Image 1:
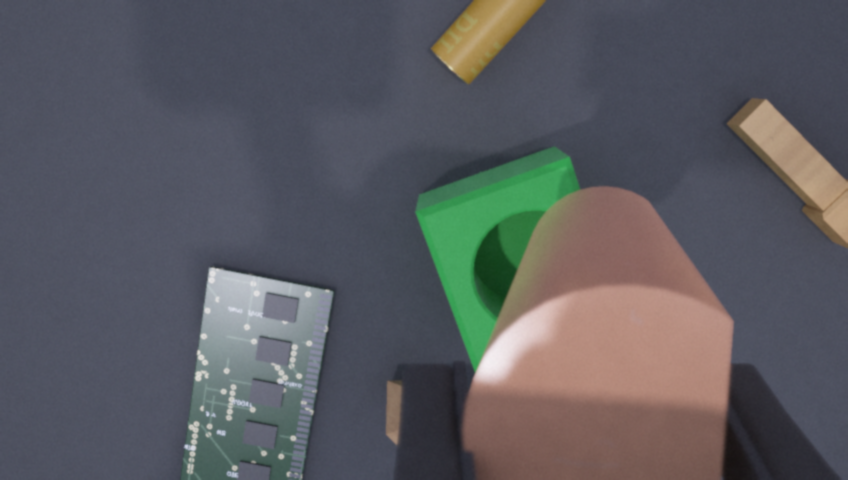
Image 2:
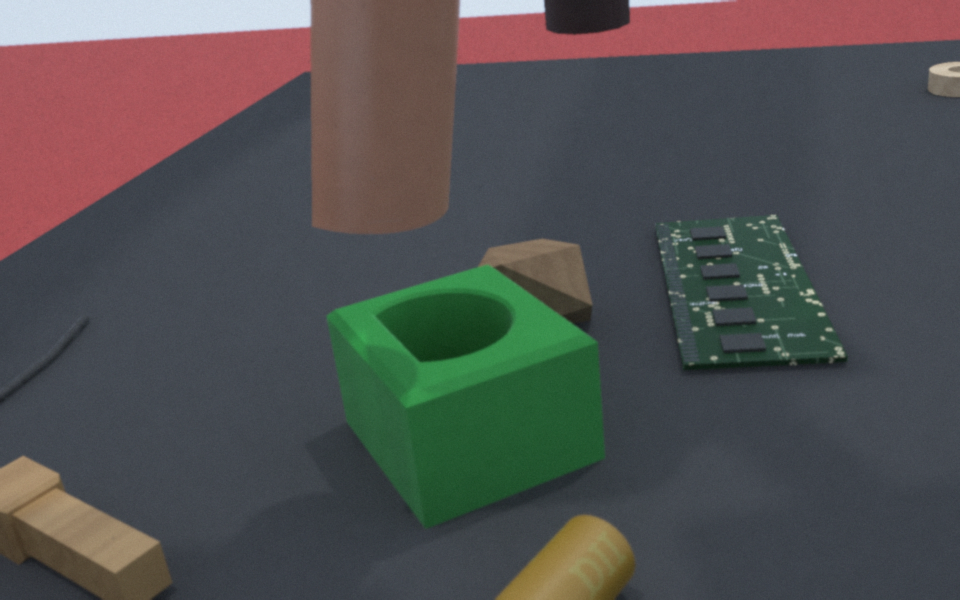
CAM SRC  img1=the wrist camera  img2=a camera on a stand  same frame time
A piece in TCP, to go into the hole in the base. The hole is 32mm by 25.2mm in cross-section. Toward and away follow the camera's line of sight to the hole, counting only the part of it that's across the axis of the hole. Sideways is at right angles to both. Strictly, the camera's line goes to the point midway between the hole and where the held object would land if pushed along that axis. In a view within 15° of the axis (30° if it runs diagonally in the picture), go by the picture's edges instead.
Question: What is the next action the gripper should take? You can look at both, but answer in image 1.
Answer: Tilt the piece's rear end 7° right and 8° farther from the camera, pivoting on its tip. Turn it 20° counterclockwise, as seen from its rear end. Move the piece 15 mm left and 4 mm farther from the camera. Then guide it straight in.
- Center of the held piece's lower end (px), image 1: (601, 259)
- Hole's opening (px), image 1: (535, 271)
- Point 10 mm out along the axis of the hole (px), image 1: (539, 282)
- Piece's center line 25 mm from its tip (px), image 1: (605, 285)
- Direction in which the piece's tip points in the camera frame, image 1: [0.20, -0.16, 0.97]
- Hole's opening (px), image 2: (436, 322)
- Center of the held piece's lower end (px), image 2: (364, 200)
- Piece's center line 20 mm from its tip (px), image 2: (366, 93)
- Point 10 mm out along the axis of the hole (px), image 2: (430, 279)
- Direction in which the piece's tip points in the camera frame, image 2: [-0.07, 0.89, 0.46]
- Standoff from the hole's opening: 33 mm
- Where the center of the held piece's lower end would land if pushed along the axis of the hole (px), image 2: (390, 355)
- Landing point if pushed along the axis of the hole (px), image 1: (576, 228)
